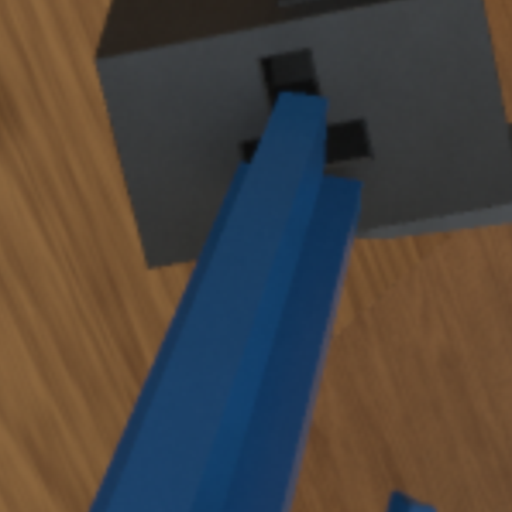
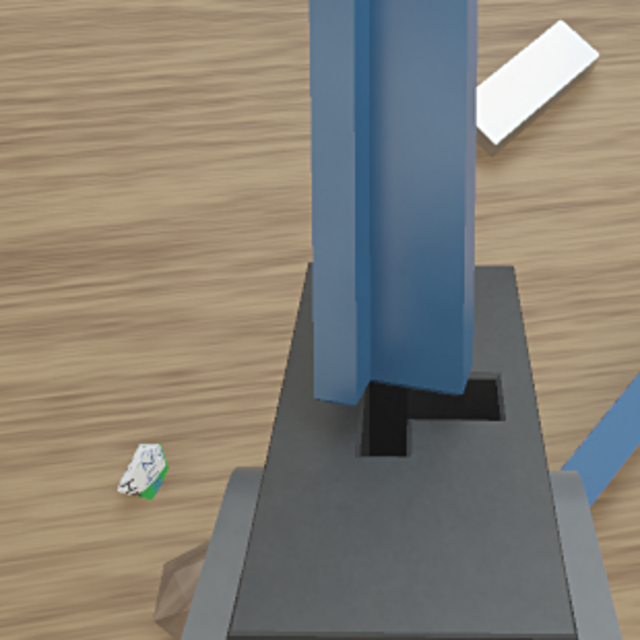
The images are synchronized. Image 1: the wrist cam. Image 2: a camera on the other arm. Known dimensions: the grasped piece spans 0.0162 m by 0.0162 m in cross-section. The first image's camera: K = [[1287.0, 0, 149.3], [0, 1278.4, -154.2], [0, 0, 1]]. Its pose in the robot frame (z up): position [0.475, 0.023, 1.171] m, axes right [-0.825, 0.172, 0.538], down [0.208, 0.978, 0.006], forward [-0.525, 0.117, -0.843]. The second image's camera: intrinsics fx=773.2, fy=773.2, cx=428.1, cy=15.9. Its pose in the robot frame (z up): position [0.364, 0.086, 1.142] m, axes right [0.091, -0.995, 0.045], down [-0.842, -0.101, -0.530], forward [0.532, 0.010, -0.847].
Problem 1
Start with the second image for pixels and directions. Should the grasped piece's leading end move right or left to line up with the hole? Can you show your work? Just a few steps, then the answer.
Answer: Tip at (402, 376), hole at (431, 394)
Gap along the axis ≈ 2.7 mm
Pushed straight in, it lands at (402, 393)
Its miss has a component of 29.8 px left
Scale that way ≈ 8.13 px/mm
Offset = 29.8 / 8.13 = 3.7 mm
Answer: Right
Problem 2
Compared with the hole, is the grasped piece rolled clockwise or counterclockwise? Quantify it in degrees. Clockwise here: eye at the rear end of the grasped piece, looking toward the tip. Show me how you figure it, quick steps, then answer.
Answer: Across its tip, its midline runs from (347, 368) to (459, 385)
Matched to the hole, that would run from (344, 376) to (460, 376)
So it's rolled about 15° clockwise
Answer: Clockwise, 15°
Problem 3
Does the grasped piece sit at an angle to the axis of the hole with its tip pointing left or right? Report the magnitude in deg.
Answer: Right, 1°
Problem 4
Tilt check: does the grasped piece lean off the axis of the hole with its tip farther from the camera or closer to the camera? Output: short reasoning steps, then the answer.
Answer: Tip at (402, 376)
30 mm back along its center line: (403, 137)
If it were straight, that would be at (406, 162)
The difference has a component of 30.3 px farther from the camera
At about 4.54 px/mm, that's 30.3 / 4.54 = 6.7 mm
Its rear end leans asin(6.7 / 30) = 13° that way, so its tip points closer to the camera
Answer: Closer
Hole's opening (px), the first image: (296, 113)
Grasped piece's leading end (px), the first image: (302, 146)
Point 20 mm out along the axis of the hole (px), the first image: (305, 180)
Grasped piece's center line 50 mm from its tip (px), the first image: (218, 390)
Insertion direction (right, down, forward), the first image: [0.06, -0.19, 0.98]
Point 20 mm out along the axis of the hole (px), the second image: (436, 260)
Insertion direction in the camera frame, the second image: [-0.03, 0.94, 0.35]
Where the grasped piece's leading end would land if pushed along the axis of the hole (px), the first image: (301, 138)
